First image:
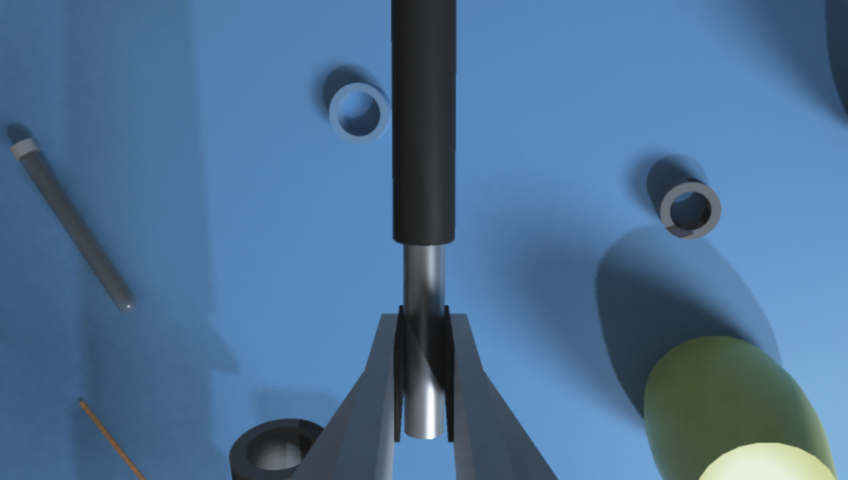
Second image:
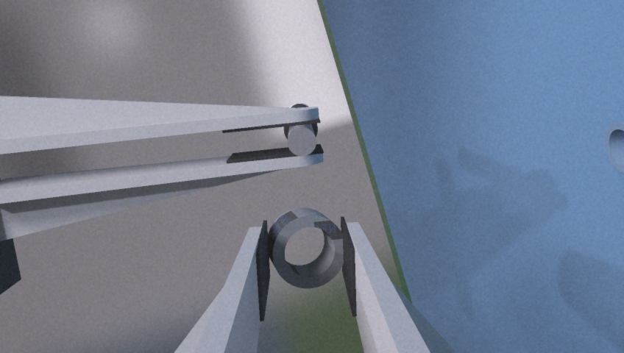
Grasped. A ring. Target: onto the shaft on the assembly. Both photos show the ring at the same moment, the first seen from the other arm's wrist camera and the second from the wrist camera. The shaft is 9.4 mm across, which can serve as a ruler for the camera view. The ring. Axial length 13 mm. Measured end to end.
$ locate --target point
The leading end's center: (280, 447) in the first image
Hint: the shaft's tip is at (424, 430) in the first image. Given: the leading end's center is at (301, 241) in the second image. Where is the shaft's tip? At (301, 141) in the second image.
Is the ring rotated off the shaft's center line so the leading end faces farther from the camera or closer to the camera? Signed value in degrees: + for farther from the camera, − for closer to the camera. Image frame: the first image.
-12

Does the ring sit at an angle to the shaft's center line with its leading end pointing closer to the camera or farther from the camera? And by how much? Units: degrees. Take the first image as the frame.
12 deg closer

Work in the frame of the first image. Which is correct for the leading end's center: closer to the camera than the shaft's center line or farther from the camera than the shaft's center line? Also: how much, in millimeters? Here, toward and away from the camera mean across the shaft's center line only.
0.3 mm closer

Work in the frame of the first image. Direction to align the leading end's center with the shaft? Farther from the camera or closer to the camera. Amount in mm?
0.3 mm farther
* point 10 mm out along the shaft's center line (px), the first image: (424, 470)
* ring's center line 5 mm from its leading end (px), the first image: (282, 465)
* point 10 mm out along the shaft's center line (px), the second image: (302, 145)
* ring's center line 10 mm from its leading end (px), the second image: (307, 249)
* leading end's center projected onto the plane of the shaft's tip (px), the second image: (301, 239)
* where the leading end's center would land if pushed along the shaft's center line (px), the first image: (280, 437)
